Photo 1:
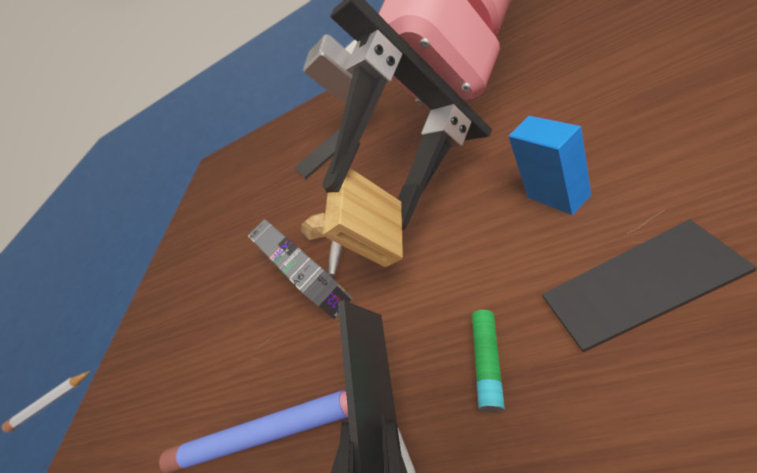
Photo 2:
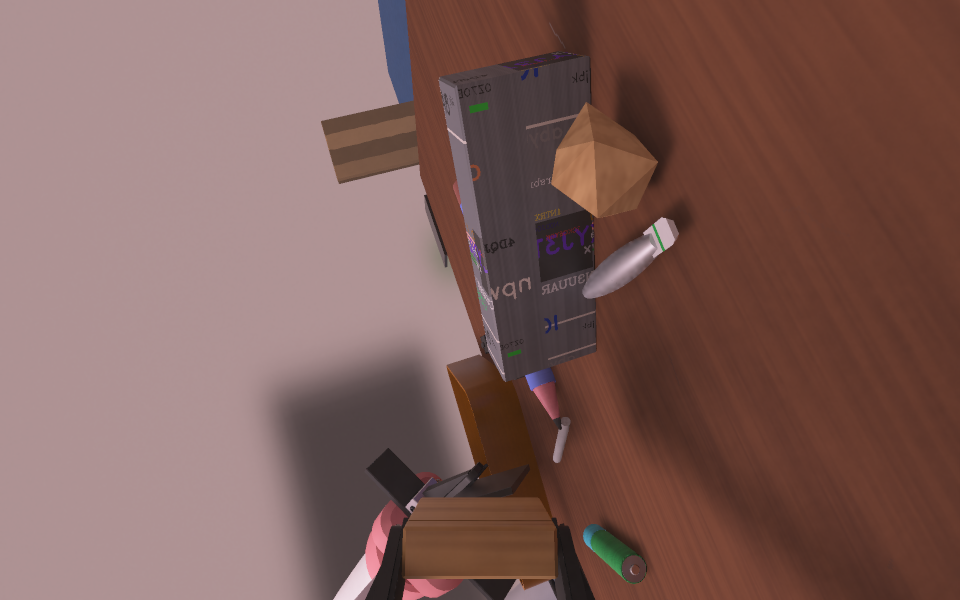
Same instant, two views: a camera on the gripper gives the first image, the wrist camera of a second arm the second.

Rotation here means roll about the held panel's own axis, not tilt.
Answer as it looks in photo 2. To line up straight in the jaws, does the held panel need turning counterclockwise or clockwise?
Counterclockwise

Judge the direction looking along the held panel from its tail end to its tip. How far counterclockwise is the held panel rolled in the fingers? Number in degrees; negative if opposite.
30

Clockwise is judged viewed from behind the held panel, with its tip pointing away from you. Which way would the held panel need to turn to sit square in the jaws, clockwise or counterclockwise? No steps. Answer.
Clockwise
